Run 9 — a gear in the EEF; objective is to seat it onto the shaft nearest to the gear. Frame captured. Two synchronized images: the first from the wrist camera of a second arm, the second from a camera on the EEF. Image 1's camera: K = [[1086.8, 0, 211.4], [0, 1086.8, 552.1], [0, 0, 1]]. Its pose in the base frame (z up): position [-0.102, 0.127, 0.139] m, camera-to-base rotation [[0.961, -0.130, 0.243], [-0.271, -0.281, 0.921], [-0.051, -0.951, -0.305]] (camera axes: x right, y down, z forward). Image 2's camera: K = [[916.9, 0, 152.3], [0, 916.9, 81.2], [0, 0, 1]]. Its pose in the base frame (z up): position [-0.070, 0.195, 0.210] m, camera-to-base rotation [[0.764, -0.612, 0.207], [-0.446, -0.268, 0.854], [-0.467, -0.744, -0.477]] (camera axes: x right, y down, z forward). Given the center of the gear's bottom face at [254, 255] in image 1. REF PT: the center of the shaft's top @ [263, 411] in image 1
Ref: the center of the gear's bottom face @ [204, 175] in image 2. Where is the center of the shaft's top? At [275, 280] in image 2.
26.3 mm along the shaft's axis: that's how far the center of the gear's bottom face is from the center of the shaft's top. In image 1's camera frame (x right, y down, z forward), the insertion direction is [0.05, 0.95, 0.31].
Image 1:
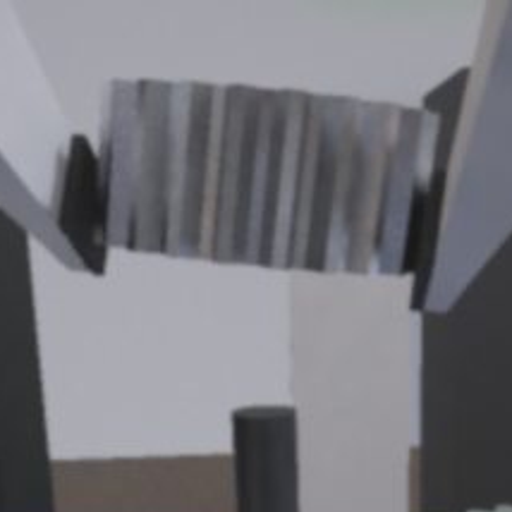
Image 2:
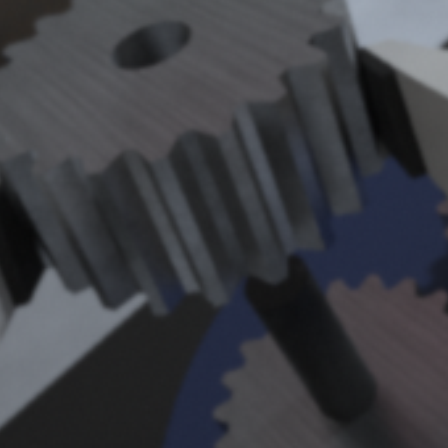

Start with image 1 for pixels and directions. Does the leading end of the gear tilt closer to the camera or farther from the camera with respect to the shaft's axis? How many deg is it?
farther, 1 deg

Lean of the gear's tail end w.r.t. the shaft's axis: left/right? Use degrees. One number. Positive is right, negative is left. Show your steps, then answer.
Leading end at [254, 255]
20 mm back along its center line: [268, 126]
If it were straight, that would be at [249, 126]
The difference has a component of 18.1 px right
At about 6.26 px/mm, that's 18.1 / 6.26 = 2.9 mm
Its tail end leans asin(2.9 / 20) = 8° that way, so its leading end points left
Answer: 8

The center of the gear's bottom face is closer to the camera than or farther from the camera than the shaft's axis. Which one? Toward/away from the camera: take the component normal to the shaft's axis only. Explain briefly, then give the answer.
Image 1: leading end at [254, 255], shaft at [263, 411]
Image 2: leading end at [204, 175], shaft at [275, 280]
Let g be the gap along the axis, d the offset away from image 1's camera, and s the offset to the right in image 1
s ≈ -0.6 mm
In image 1 it looks 25.6 mm out along the axis: 0.98 g + 0.18 d = 25.6
In image 2 it looks 18.4 mm out along the axis: 0.73 g + 0.68 d - 0.05 s = 18.4
Solving: g = 26.4 mm, d = -1.3 mm
Answer: closer
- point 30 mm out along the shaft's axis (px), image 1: [257, 232]
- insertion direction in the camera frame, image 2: [0.47, 0.74, 0.48]
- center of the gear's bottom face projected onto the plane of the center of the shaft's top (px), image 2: [275, 287]
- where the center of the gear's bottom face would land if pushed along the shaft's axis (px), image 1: [260, 412]

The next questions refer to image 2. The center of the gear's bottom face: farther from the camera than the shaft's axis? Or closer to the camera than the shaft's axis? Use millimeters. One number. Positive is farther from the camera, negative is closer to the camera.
-1.4
